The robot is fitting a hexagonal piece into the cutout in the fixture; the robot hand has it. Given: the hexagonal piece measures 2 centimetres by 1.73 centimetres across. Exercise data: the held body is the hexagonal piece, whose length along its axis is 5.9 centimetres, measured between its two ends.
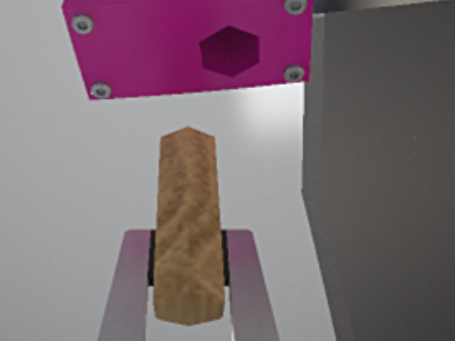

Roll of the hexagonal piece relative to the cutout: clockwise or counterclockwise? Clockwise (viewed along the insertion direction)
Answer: Clockwise
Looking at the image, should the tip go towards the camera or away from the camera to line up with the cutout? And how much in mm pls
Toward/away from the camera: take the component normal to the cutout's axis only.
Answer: Towards, 30 mm
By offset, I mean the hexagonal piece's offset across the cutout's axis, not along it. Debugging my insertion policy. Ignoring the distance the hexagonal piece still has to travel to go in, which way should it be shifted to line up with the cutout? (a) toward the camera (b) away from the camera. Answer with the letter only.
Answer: a
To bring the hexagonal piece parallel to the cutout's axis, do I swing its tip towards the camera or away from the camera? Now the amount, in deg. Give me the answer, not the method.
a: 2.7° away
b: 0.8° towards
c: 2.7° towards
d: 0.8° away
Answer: c
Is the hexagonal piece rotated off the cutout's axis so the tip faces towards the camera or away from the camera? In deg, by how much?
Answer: Away, 2.7°
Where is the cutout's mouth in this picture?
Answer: (230, 52)
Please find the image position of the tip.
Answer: (187, 145)
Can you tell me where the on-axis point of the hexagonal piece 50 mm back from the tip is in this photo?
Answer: (188, 281)
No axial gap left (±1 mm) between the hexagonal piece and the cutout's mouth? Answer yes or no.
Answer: No
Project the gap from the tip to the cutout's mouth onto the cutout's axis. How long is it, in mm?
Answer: 10 mm
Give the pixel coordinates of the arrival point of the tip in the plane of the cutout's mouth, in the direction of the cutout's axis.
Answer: (187, 124)
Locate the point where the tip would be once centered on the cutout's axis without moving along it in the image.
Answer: (232, 73)
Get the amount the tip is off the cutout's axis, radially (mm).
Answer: 34 mm
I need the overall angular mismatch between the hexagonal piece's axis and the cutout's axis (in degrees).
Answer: 2.7°
